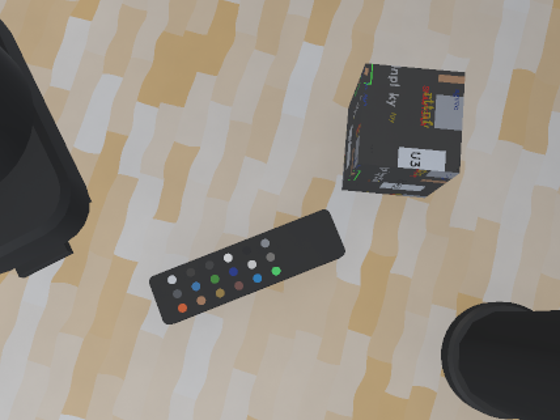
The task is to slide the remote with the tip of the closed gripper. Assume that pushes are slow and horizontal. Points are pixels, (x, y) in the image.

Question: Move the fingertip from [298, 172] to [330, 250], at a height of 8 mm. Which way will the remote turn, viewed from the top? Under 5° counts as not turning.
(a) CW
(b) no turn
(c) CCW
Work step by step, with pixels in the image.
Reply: In the image, it goes mostly down.
The center of mass is at [247, 267].
The push's line passes right of the center of mass.
Pushing down, right of the center of mass, turns it clockwise.
Answer: a
